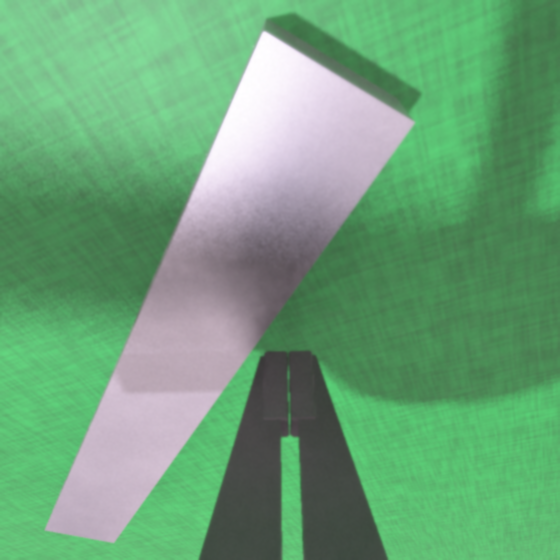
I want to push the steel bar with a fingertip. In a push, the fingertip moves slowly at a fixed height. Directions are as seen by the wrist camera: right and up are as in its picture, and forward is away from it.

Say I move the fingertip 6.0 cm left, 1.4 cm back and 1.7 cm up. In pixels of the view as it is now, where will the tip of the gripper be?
[59, 303]

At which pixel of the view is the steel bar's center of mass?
[158, 390]

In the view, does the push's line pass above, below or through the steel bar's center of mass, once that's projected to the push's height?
Above it

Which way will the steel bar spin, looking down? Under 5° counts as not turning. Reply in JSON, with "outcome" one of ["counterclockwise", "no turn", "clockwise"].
{"outcome": "counterclockwise"}

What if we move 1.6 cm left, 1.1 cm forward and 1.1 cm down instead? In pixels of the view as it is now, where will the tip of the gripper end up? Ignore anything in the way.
[237, 387]

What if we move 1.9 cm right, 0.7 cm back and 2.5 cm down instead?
[356, 452]

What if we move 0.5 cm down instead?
[288, 376]

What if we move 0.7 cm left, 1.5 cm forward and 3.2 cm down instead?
[266, 448]

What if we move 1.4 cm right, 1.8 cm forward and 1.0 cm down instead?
[327, 380]

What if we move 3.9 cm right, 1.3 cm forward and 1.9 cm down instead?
[406, 411]
